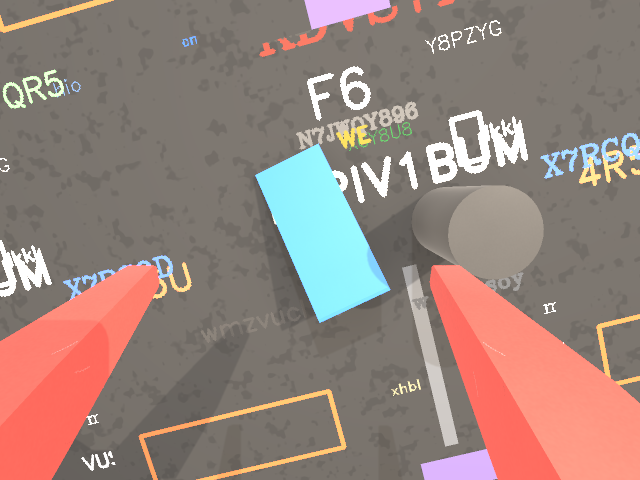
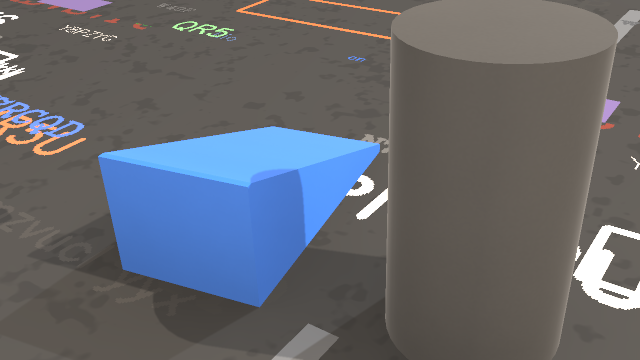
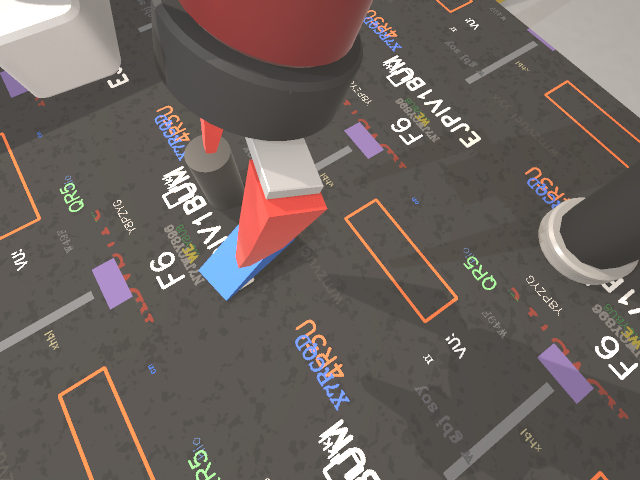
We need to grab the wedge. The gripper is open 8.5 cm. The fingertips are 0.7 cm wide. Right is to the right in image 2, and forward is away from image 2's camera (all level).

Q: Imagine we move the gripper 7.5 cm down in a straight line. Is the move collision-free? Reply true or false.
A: true
